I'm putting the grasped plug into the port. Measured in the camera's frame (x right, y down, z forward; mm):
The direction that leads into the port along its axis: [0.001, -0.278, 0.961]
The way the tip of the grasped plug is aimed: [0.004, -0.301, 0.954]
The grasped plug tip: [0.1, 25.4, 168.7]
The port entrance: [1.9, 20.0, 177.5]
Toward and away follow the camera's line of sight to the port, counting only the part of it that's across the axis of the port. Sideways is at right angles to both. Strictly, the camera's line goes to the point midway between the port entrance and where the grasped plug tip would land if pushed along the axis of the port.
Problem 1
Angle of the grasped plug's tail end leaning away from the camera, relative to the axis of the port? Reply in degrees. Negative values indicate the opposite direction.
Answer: 1
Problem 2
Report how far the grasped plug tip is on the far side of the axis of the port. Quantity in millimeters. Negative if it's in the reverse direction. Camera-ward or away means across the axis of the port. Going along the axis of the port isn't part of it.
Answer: 2.8
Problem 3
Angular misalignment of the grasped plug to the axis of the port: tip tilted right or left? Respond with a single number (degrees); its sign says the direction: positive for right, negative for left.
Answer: 0
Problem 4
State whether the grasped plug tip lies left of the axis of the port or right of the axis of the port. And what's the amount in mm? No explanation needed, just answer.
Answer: left, 1.7 mm
